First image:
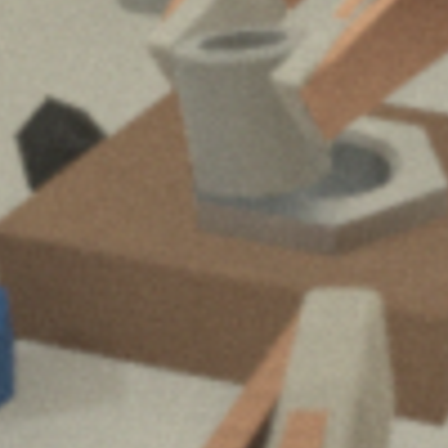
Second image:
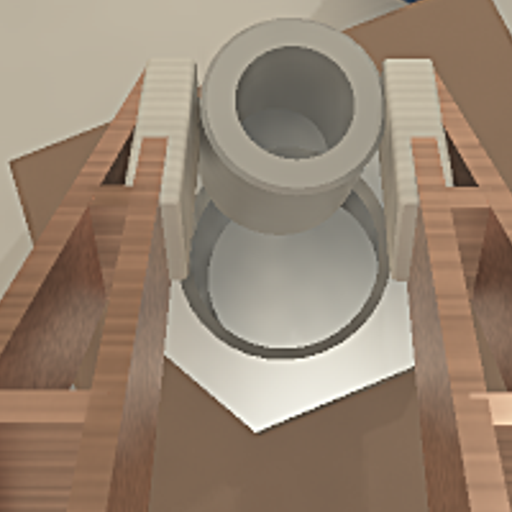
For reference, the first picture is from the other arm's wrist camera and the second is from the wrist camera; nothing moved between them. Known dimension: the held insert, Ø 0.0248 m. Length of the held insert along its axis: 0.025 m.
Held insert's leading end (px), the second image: [277, 156]
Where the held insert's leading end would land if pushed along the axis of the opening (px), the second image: [279, 160]
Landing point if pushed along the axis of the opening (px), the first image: [264, 186]

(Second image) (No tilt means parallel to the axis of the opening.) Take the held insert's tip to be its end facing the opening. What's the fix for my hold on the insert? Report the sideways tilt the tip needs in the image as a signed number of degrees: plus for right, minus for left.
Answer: 9°

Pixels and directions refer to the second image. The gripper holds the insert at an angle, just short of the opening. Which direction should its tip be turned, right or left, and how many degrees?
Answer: Right, 9 degrees
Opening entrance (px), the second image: [283, 249]
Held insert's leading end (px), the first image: [264, 175]
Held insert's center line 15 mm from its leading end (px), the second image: [287, 125]
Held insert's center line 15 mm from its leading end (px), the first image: [251, 95]
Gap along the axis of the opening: 2.3 mm
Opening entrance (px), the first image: [316, 161]

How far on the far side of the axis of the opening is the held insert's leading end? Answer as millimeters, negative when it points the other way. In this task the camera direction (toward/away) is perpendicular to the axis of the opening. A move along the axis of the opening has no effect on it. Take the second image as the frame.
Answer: 13.7
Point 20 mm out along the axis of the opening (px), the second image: [271, 214]

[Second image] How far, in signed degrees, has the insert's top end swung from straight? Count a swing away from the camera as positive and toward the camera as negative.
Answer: -5°
